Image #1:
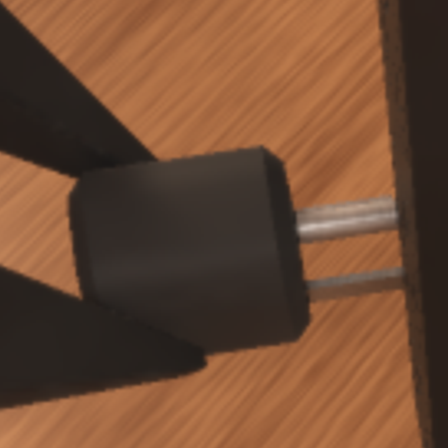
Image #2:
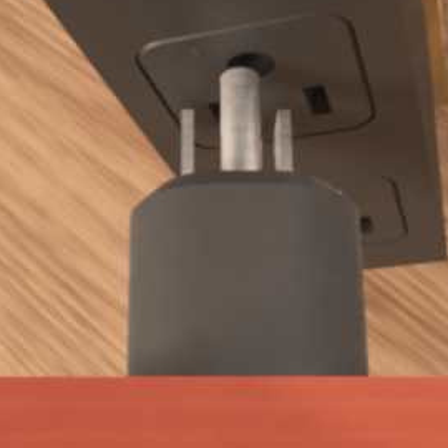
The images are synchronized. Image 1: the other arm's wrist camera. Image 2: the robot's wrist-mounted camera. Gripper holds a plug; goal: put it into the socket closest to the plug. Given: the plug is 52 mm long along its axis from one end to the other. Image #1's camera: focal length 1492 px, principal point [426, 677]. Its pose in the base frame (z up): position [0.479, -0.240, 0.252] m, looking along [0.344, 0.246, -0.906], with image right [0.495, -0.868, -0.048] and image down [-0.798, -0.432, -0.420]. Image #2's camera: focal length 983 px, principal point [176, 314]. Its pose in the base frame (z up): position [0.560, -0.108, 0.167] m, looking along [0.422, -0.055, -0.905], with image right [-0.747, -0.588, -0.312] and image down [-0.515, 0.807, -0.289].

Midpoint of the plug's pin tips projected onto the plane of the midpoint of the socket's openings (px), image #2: [236, 93]

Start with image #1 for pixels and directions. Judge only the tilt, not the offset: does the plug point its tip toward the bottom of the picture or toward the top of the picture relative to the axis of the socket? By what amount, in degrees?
0.0°

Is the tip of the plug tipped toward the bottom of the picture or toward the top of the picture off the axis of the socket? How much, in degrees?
0.0°

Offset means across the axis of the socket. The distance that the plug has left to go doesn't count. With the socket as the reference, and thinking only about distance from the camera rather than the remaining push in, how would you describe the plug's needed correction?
Closer to the camera
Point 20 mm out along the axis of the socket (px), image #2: [265, 233]
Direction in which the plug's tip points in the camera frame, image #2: [0.00, -0.95, 0.30]
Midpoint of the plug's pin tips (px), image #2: [236, 99]
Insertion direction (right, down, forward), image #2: [0.00, -0.95, 0.30]
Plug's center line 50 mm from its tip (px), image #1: [102, 274]
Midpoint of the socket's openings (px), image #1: [407, 243]

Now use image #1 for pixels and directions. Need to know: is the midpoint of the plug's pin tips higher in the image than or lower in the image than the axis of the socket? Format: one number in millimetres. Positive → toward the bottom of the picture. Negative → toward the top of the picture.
-2.5

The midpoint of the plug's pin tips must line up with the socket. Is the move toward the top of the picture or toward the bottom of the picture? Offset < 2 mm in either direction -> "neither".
Down
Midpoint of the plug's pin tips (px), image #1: [399, 229]
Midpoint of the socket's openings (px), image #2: [261, 89]
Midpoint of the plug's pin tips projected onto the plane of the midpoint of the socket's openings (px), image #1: [404, 228]
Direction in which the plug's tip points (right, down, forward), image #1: [0.99, -0.15, 0.02]
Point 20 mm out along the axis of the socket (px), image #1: [288, 261]

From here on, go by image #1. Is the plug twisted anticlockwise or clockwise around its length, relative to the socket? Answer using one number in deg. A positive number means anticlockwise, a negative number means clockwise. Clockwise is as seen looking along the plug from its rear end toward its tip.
-18.2

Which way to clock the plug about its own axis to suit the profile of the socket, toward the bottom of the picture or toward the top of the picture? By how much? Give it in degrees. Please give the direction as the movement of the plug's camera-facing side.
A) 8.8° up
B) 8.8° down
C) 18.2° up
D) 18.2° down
C
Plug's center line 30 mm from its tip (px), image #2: [241, 320]
